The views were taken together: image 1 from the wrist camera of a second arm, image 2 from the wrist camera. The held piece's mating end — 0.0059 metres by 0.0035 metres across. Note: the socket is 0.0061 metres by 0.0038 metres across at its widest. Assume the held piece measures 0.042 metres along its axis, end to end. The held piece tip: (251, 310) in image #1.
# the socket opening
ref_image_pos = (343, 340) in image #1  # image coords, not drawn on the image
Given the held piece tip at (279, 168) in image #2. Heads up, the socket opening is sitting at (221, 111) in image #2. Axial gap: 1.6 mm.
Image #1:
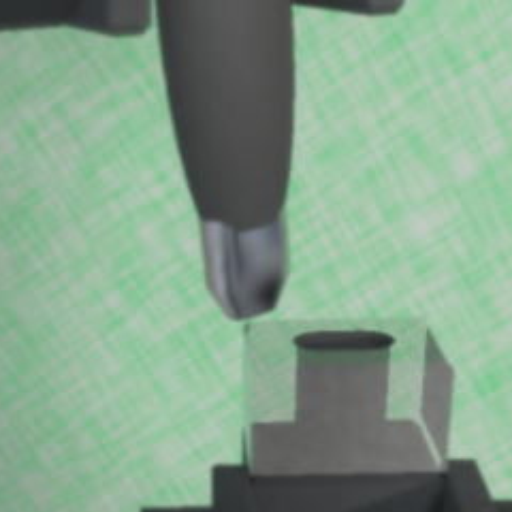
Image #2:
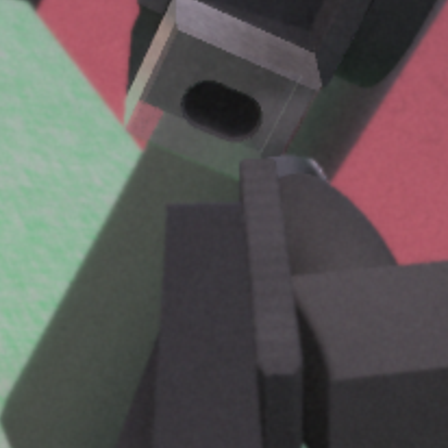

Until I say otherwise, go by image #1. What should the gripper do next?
Tilt the held piece's back end 5° right and 8° away from the camera, pivoting on its tip. Roll it 27° clockwise, as seen from its back end. Shift the held piece 6.1 mm right and 1.4 mm toward the camera. Then slide it straight in.
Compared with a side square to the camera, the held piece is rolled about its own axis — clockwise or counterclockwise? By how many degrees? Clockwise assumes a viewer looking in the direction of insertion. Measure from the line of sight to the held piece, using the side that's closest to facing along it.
28° counterclockwise
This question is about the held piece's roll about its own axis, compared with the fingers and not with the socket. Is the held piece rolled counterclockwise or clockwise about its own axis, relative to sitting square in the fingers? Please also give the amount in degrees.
0°
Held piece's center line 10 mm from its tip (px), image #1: (238, 159)
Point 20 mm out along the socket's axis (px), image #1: (357, 6)
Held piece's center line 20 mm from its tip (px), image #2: (339, 277)
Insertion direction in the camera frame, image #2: [-0.03, -0.55, 0.83]
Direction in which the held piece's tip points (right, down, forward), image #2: [-0.18, -0.48, 0.86]
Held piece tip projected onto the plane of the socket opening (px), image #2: (277, 159)
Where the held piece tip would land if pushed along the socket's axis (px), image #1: (251, 333)
